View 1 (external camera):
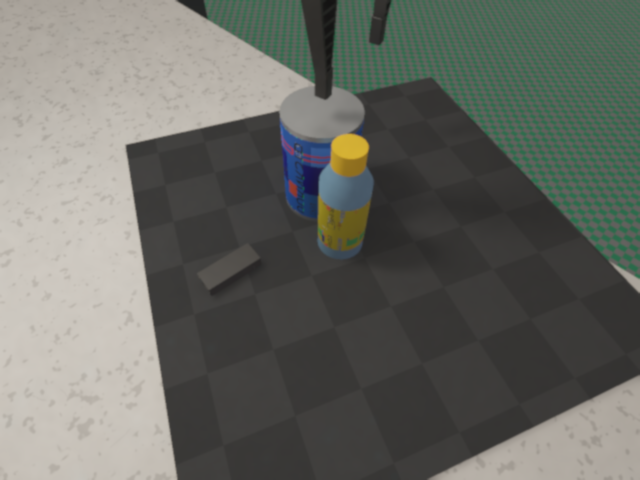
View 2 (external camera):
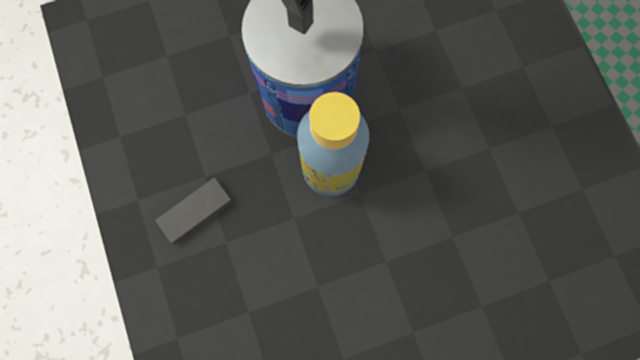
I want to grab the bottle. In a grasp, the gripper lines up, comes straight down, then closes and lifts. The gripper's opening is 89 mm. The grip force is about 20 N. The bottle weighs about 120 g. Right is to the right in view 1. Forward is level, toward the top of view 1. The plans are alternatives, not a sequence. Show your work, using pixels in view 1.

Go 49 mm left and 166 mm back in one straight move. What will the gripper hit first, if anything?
Path of the gripper's tip: (351, 66) to (286, 211)
Height above the table: 131 mm to 131 mm
Nothing is in the way.
Answer: Nothing

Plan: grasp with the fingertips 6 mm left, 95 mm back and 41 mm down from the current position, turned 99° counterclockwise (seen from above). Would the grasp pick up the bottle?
Open fingertips: (296, 162) and (398, 192)
Their height above the table: 90 mm
Way in: clear.
The fingers overlap it by 32 mm from their tips.
Width at the pads: 39 mm
Once gripped, the pads press on it about 30° from head-on.
Weight: about 120 g
Center of mass: (343, 206), 1 mm horizontally from the middle of where it's gripped
The pads can hold that.
Answer: Yes.
